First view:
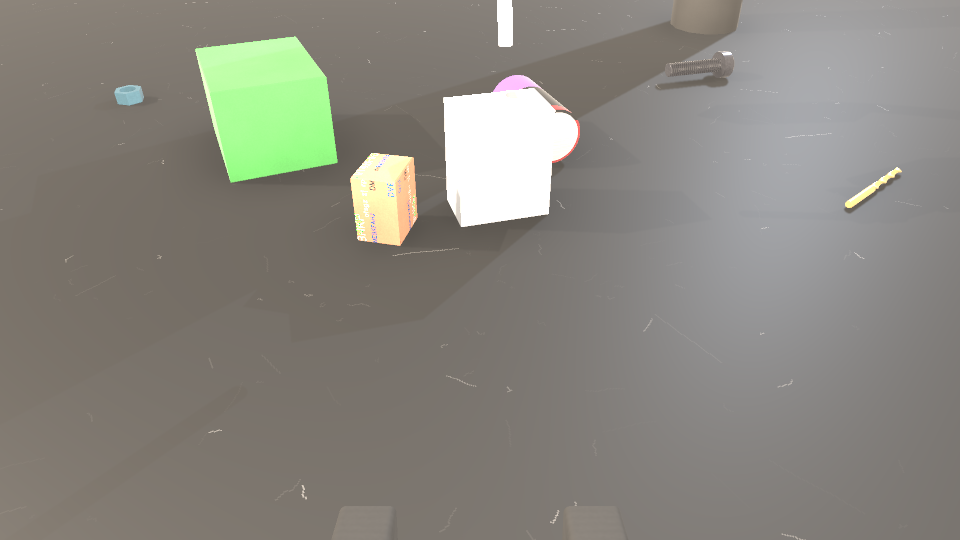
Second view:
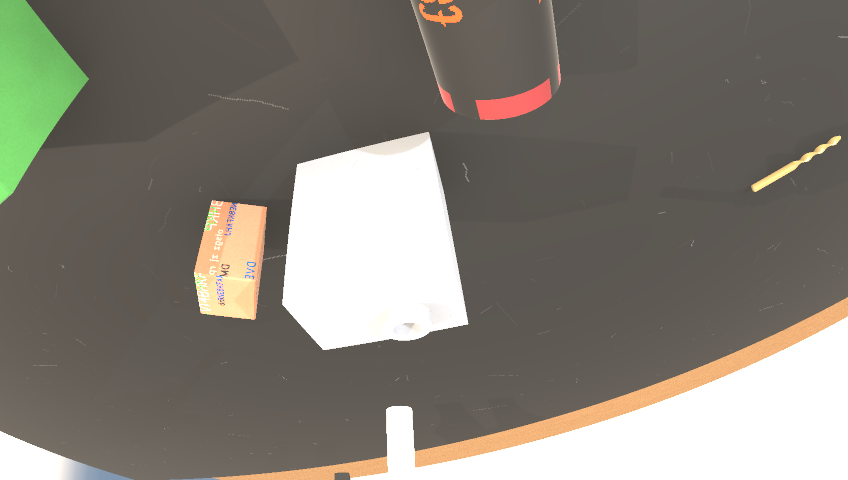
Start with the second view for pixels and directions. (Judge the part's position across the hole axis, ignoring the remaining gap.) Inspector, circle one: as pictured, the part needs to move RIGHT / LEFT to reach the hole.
Right
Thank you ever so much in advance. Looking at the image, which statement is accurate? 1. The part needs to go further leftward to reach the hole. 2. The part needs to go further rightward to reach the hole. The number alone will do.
2
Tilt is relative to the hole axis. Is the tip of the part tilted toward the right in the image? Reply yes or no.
yes
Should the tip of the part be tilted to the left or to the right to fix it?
The tip should be tilted to the left.
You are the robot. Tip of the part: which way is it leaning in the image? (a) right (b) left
a
